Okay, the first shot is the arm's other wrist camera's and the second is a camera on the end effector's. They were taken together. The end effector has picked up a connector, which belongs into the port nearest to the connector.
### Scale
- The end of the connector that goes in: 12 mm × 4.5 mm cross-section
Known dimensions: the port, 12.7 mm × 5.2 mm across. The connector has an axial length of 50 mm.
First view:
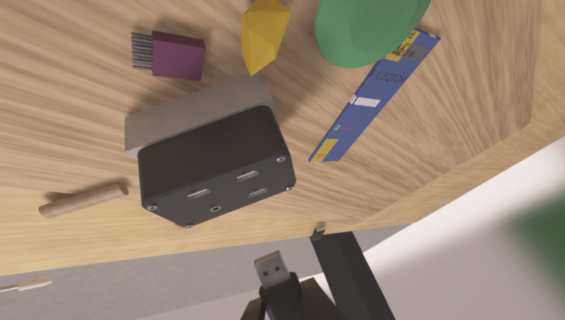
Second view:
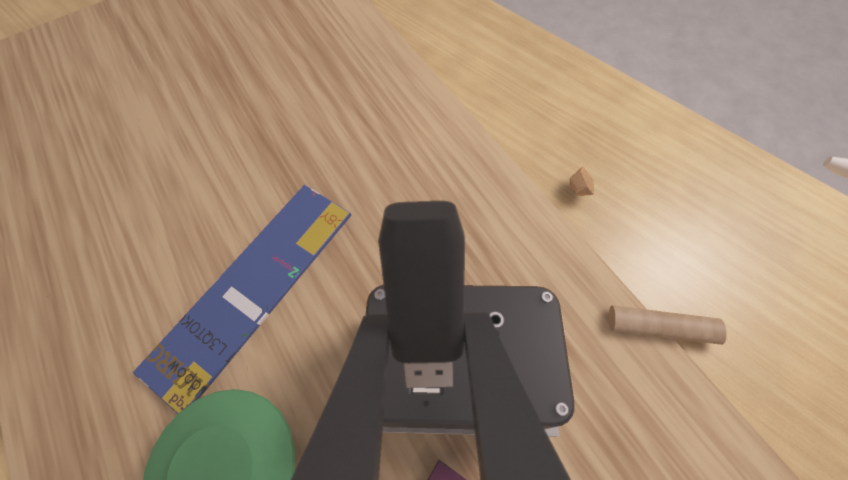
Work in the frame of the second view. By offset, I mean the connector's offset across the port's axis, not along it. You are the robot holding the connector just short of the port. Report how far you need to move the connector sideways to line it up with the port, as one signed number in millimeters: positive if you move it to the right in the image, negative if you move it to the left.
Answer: -1.4 mm
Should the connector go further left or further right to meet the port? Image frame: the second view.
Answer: left
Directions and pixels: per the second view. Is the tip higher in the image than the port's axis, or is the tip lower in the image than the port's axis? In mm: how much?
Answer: 4.1 mm lower
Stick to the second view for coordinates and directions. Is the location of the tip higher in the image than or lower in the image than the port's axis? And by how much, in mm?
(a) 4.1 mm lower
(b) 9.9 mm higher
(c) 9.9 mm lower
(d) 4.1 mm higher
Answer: a
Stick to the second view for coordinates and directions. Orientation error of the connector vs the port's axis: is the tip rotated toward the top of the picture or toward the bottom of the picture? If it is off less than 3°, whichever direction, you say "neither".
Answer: down
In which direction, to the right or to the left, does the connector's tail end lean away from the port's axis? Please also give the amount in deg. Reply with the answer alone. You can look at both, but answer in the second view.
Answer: 1° left
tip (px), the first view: (266, 256)
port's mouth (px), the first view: (246, 176)
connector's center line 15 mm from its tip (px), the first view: (279, 288)
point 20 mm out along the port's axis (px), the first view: (257, 211)
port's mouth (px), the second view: (426, 387)
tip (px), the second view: (429, 380)
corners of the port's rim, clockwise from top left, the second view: (409, 379), (444, 380), (444, 395), (408, 394)
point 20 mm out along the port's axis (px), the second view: (425, 378)
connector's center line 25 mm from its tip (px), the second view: (425, 308)
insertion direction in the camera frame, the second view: [0.02, 0.48, 0.88]
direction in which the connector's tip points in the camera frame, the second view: [0.04, 0.86, 0.52]
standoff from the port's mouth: 41.5 mm
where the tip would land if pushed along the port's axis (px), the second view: (430, 399)
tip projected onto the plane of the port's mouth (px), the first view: (241, 174)
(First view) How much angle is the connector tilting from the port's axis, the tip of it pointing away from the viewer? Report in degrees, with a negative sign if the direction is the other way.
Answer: -30
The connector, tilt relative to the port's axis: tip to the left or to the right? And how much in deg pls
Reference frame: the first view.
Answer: 6° left
